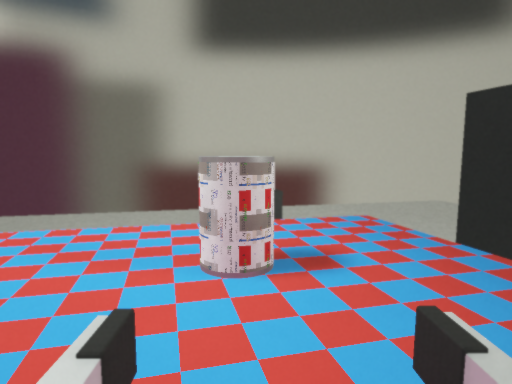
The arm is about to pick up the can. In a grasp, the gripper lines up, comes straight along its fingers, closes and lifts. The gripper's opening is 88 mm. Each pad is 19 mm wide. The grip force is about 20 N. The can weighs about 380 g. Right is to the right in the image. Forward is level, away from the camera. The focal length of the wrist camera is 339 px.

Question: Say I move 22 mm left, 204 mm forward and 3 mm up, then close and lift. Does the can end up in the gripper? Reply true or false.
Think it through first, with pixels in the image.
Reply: Open fingertips: (191, 213) and (287, 213)
Their height above the table: 58 mm
Way in: clear.
The fingers overlap it by 8 mm from their tips.
They meet a corner or a slope.
That's too steep for friction to hold.
Answer: false

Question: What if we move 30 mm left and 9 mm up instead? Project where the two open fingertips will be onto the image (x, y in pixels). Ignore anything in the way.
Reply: (39, 313) and (322, 310)

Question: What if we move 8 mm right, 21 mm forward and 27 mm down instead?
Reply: (178, 376) and (403, 373)

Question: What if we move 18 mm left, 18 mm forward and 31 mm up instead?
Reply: (101, 231) and (347, 230)
